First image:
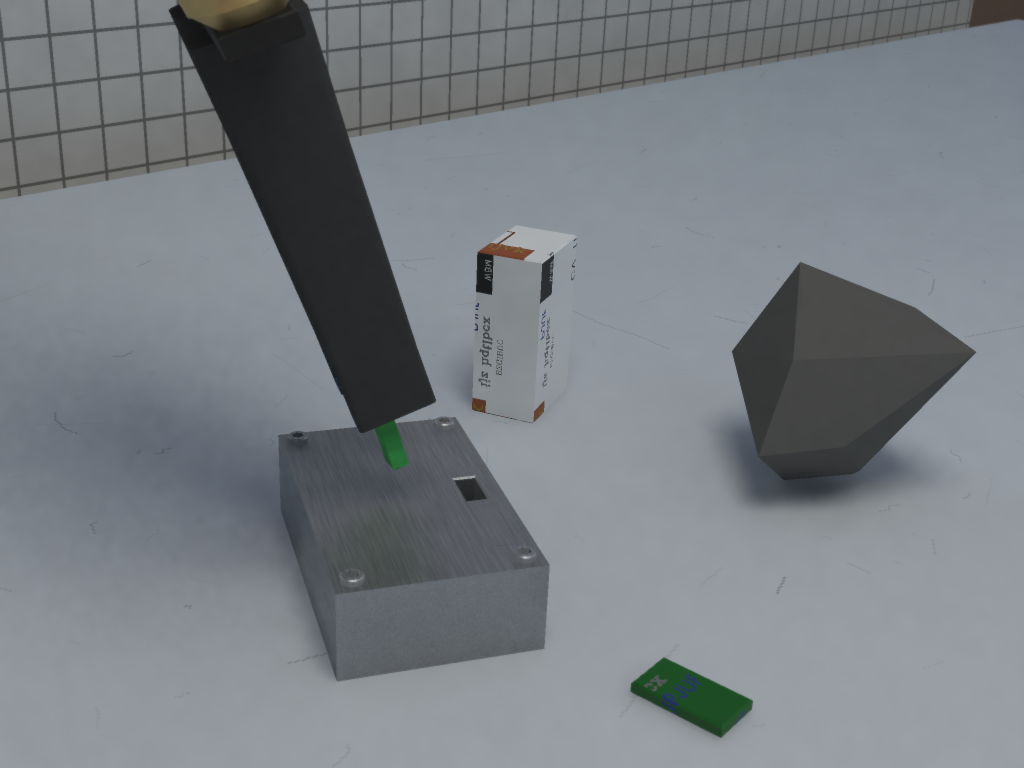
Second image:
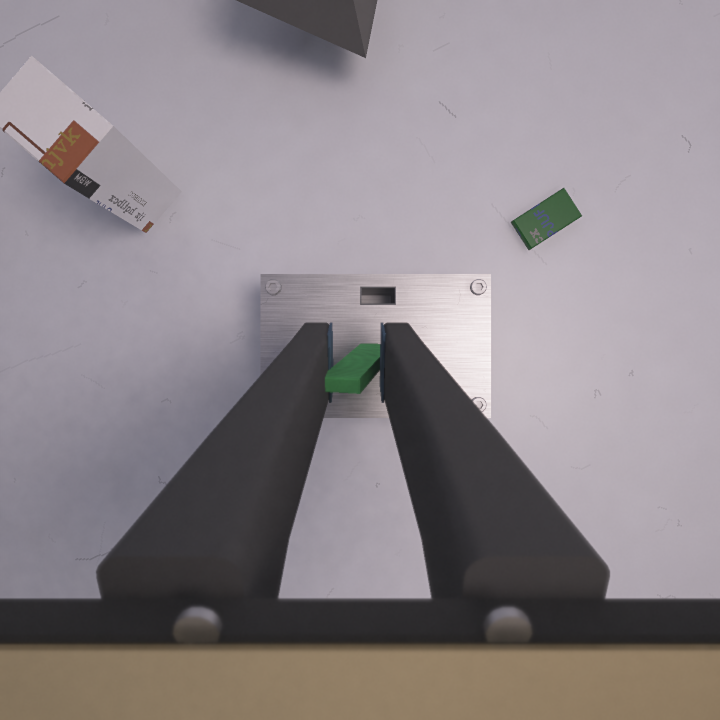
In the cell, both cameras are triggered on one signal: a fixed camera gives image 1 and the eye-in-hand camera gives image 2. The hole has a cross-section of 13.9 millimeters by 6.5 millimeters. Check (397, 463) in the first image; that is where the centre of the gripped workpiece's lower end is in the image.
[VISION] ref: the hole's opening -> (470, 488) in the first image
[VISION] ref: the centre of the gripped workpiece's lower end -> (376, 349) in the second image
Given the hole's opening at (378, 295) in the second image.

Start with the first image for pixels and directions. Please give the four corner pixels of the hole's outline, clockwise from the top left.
(454, 478), (474, 476), (487, 497), (466, 500)

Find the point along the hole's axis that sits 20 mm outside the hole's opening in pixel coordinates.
(472, 429)

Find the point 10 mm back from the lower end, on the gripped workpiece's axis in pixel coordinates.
(387, 432)

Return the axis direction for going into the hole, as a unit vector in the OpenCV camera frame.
[-0.04, 0.91, 0.41]

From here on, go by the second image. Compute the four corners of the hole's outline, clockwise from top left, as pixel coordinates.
(361, 287), (394, 287), (394, 303), (361, 303)

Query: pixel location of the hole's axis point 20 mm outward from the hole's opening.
(380, 288)

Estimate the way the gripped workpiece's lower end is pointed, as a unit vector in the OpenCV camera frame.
[0.27, -0.26, 0.93]

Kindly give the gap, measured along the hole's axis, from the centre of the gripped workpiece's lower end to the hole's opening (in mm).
10.6 mm

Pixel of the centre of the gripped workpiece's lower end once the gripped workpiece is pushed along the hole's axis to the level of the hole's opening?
(375, 350)

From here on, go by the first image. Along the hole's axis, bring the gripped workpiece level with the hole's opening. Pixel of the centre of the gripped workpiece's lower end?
(397, 495)

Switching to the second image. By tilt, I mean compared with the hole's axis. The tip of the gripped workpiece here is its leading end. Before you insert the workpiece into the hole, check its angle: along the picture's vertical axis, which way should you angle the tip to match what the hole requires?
Down

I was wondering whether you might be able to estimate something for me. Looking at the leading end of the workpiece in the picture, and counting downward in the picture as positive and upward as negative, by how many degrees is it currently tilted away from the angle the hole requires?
-15°

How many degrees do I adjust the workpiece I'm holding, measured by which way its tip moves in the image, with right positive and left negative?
-16°

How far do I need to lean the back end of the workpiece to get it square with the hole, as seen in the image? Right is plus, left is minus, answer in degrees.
16°

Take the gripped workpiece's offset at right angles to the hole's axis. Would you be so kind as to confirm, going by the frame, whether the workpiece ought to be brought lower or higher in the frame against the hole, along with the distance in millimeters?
Higher, 22.5 mm

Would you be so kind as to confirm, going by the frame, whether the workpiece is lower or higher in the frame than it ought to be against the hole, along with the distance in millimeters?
Lower, 22.5 mm

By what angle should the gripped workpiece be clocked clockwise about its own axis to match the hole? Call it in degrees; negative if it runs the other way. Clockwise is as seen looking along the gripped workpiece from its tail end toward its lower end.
0

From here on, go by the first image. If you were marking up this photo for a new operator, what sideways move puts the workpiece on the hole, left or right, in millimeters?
Right, 22.0 mm

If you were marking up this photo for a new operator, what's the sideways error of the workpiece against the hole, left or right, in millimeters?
Left, 22.0 mm
